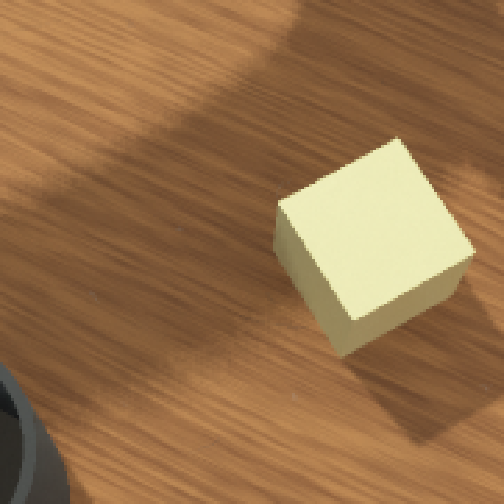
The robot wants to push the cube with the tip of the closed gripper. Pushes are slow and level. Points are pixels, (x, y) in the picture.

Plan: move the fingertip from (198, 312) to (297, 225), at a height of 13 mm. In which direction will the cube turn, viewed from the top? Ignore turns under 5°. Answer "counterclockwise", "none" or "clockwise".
clockwise
